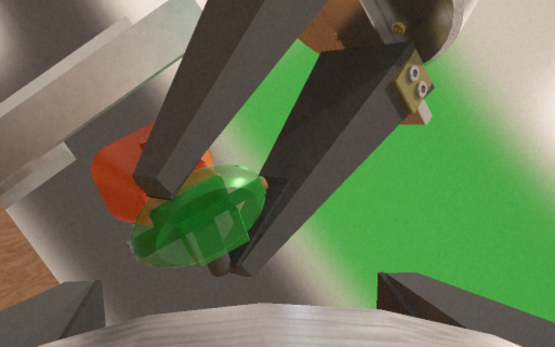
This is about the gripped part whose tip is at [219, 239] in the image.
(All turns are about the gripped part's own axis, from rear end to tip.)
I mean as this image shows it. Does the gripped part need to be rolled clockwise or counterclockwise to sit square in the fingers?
Counterclockwise
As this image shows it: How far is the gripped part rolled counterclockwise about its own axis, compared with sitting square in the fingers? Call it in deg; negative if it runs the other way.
-18
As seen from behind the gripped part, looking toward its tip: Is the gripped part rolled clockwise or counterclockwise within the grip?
Counterclockwise
